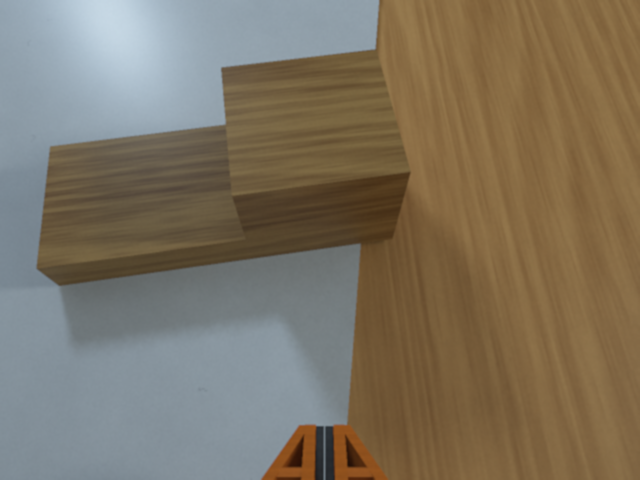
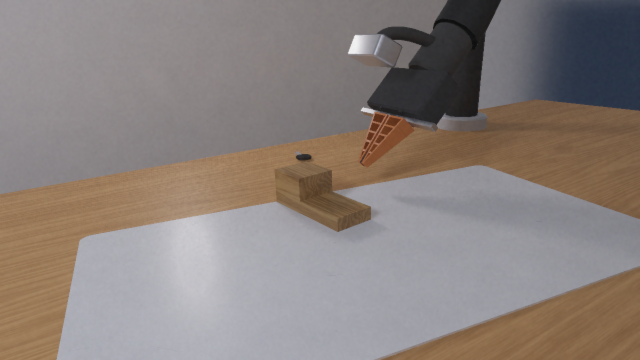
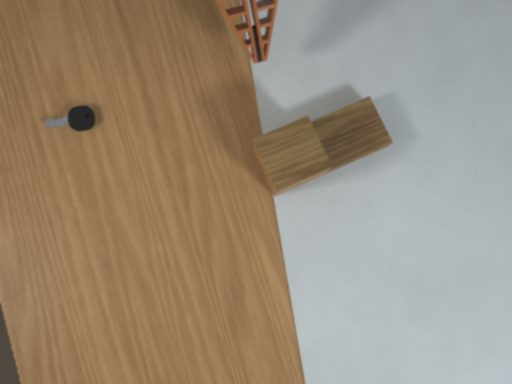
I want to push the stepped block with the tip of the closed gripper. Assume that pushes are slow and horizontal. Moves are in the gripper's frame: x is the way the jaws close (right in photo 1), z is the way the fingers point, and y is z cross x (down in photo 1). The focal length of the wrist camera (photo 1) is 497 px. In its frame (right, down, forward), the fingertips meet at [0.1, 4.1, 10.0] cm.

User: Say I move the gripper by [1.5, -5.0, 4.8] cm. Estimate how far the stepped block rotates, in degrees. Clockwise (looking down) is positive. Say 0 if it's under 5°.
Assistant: -15

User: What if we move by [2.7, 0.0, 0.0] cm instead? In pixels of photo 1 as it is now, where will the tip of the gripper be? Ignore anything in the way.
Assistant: [460, 443]
